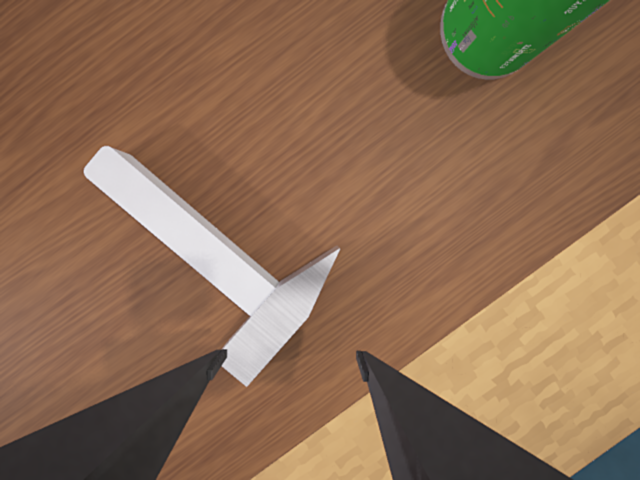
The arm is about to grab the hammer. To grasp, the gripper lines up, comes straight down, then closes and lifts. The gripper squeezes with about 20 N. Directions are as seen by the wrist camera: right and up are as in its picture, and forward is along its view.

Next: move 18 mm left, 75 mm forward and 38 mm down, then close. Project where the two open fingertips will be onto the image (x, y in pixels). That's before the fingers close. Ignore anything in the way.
[235, 364] and [319, 365]

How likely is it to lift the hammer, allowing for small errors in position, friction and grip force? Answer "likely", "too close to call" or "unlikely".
unlikely

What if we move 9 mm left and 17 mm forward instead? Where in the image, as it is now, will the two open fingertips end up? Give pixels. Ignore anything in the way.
[220, 341] and [335, 342]

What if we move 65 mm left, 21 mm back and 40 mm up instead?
[53, 276] and [206, 278]

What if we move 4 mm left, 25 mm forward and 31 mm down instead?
[234, 390] and [343, 391]

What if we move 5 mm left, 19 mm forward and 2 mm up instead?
[229, 336] and [342, 338]

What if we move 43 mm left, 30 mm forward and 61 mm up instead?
[169, 228] and [275, 230]

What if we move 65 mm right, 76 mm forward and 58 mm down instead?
[347, 391] and [431, 392]

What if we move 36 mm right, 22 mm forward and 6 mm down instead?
[303, 349] and [414, 350]

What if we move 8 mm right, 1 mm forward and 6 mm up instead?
[244, 338] and [370, 340]
